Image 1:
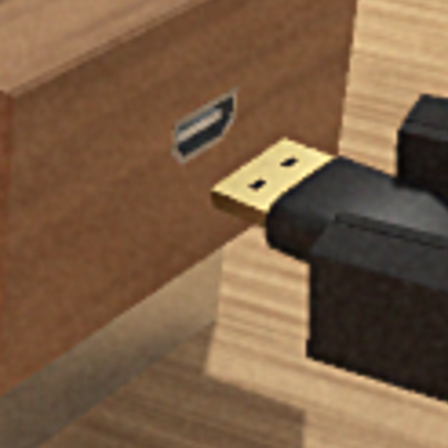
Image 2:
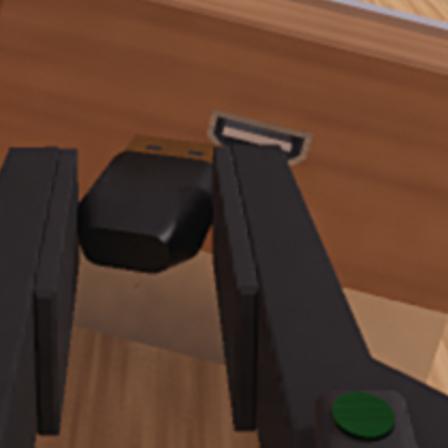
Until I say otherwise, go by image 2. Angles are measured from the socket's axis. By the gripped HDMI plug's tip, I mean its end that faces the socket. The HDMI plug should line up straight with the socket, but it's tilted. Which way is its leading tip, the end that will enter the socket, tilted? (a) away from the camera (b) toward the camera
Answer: a
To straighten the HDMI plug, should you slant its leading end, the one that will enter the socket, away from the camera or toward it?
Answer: toward
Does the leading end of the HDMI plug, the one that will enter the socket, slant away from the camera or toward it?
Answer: away
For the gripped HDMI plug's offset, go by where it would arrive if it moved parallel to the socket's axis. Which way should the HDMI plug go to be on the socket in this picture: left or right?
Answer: right
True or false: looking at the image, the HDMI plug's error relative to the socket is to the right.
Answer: False
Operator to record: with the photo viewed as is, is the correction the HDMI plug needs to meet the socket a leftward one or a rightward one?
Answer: Rightward
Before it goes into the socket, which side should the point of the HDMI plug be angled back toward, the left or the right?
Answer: It should be angled back toward the left.
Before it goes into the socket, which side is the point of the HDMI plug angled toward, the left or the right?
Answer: It's angled toward the right.
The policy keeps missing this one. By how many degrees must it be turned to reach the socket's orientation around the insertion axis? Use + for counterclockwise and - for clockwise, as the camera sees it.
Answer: -12°
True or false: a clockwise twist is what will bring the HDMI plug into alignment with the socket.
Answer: True
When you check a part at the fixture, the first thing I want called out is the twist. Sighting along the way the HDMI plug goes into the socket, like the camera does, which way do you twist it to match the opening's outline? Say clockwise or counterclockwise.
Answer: clockwise
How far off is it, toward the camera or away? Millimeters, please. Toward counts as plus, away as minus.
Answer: +3.2 mm
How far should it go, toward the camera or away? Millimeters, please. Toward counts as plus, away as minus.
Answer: -3.2 mm
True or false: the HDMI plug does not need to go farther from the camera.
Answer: False
